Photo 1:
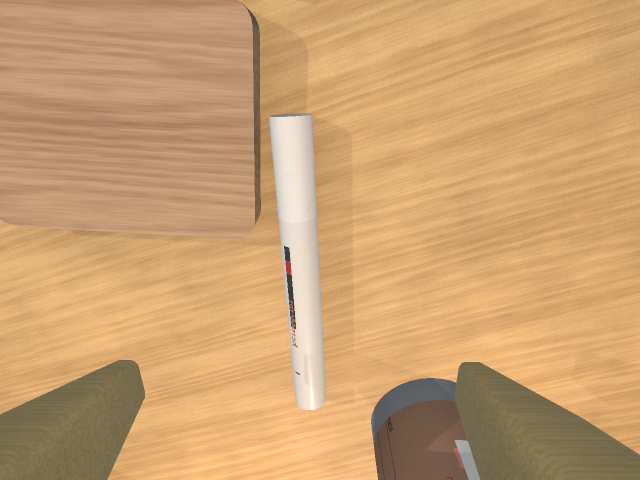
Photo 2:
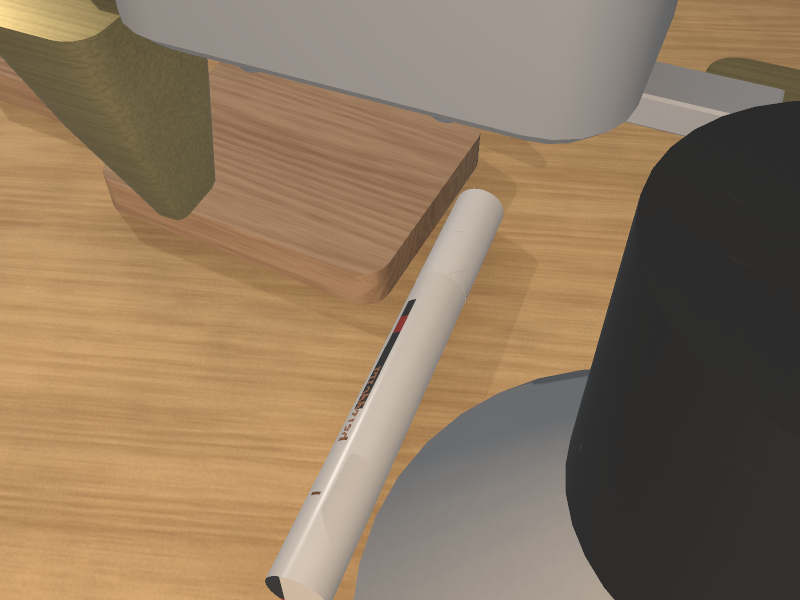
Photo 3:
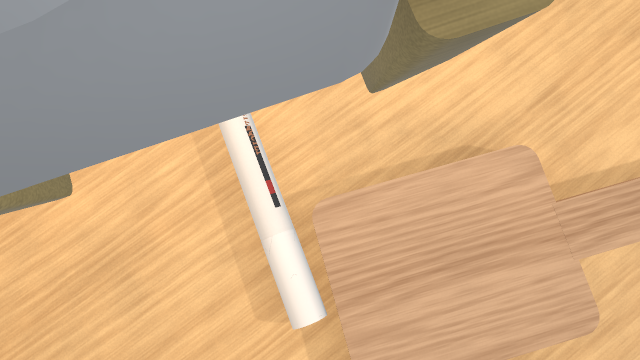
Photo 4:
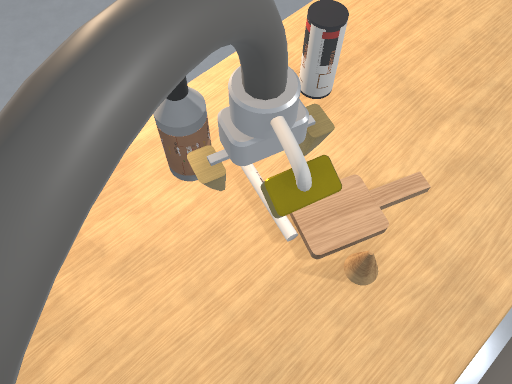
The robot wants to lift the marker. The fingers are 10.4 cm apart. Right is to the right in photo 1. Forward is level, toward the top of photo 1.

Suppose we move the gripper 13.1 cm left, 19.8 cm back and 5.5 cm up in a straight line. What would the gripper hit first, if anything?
The bottle
